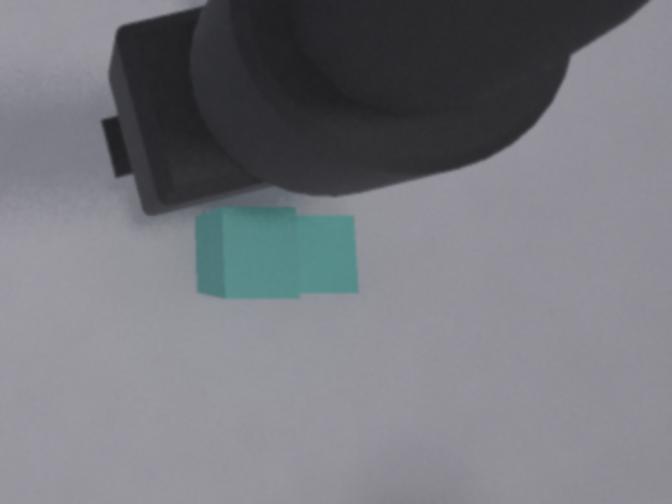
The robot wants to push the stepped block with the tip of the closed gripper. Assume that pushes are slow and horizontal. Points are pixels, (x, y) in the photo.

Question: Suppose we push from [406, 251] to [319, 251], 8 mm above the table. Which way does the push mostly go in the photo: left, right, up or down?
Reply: left

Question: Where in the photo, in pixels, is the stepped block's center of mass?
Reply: [256, 253]

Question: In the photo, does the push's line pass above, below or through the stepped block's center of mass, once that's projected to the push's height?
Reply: Through it

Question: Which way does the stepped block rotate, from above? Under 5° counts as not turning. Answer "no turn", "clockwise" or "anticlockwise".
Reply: no turn
